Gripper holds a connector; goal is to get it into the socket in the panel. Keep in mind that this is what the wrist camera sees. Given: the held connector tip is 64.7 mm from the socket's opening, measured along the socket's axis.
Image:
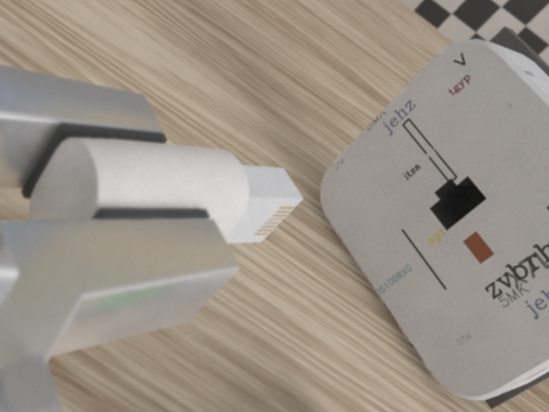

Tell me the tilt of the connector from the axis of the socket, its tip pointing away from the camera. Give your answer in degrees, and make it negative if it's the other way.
0
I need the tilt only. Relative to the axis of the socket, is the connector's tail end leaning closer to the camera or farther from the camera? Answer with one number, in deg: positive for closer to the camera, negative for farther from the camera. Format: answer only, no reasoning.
0
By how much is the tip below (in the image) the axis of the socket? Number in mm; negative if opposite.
+1.0
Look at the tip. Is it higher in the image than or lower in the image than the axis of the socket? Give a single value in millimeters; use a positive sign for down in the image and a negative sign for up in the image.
+1.0
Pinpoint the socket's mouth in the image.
(457, 203)
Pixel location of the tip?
(273, 205)
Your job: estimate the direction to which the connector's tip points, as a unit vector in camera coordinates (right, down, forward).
[0.76, 0.00, 0.65]
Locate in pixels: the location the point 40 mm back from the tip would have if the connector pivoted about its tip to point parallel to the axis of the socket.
(69, 203)
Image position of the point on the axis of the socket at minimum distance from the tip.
(275, 199)
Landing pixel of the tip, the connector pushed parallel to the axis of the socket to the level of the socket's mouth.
(455, 207)
